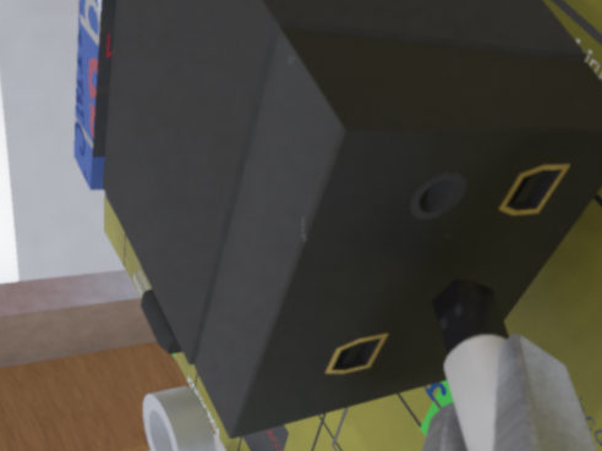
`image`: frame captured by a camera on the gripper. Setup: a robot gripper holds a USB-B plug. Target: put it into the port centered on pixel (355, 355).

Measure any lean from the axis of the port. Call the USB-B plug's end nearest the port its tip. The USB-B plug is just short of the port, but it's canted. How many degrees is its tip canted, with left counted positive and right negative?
-13°
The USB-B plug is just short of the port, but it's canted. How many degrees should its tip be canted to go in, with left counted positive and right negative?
+13°
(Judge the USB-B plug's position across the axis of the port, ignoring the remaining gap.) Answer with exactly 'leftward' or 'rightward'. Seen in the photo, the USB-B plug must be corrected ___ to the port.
leftward
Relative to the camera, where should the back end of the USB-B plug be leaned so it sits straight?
Away from the camera
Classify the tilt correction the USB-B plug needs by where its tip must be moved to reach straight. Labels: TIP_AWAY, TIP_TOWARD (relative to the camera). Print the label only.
TIP_TOWARD
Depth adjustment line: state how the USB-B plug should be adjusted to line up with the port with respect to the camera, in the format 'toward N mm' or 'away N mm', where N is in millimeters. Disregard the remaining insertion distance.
away 11.0 mm
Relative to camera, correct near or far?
Far
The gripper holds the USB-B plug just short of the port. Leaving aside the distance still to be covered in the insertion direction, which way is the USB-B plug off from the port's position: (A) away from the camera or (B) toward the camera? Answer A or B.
B
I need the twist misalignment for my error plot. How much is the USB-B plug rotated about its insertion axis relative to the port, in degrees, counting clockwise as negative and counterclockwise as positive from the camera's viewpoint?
-18°
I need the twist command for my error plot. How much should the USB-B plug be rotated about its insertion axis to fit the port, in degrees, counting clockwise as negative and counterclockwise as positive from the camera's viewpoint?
18°
